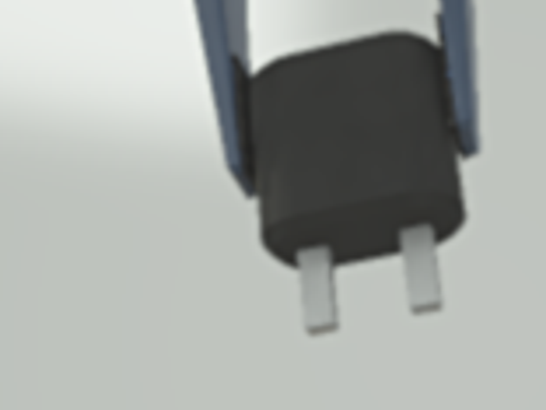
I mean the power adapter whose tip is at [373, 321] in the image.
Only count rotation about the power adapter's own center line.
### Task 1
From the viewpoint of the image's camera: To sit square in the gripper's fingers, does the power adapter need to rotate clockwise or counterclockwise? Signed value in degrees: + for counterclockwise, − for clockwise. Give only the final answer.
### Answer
-3
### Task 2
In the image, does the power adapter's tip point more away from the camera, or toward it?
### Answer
toward
